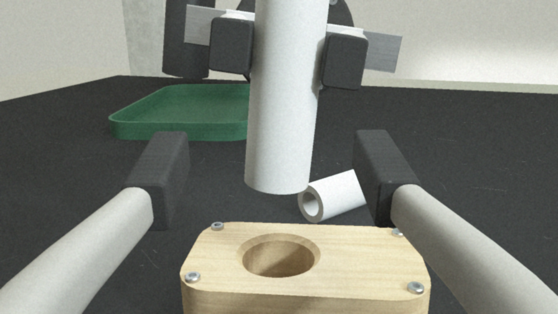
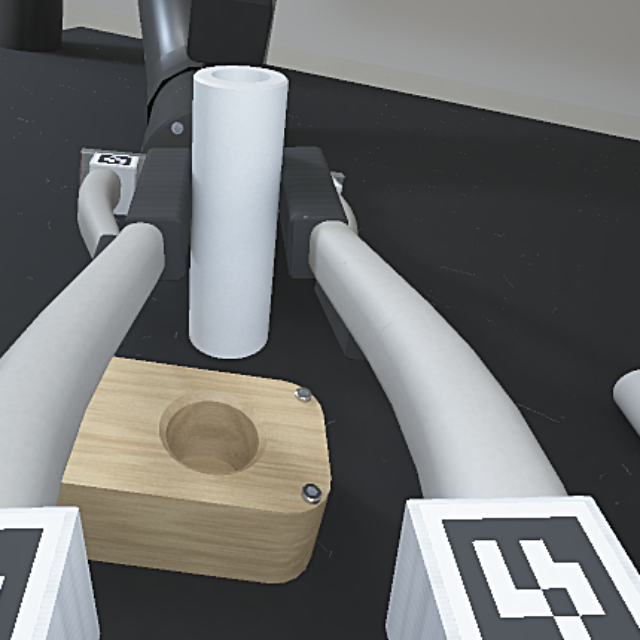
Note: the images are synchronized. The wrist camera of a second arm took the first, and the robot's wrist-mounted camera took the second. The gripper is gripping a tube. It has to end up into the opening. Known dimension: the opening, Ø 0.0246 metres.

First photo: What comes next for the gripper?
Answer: Tilt the tube's rear end 6° left, pivoting on its leading end. Move the tube 4 mm to the far side. Then push it straight in.
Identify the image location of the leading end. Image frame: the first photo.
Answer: [276, 181]
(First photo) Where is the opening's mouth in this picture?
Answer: [278, 253]
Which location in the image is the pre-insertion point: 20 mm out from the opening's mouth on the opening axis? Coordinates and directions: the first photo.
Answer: [277, 199]
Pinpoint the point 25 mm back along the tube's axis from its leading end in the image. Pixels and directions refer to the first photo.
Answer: [283, 101]
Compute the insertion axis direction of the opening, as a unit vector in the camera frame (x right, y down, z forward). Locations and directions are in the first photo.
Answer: [0.01, 0.95, 0.32]
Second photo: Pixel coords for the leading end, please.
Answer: [228, 332]
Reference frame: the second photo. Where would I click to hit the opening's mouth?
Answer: [213, 429]
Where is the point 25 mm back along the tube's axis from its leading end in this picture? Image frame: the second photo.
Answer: [232, 245]
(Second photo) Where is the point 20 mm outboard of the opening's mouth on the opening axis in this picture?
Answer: [224, 368]
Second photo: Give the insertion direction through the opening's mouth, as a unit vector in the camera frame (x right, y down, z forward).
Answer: [-0.15, 0.91, 0.38]
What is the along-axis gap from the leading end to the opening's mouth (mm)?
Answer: 28
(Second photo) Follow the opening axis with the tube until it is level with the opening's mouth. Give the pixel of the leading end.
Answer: [214, 417]
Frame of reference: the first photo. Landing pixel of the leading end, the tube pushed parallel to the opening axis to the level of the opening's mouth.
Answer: [277, 260]
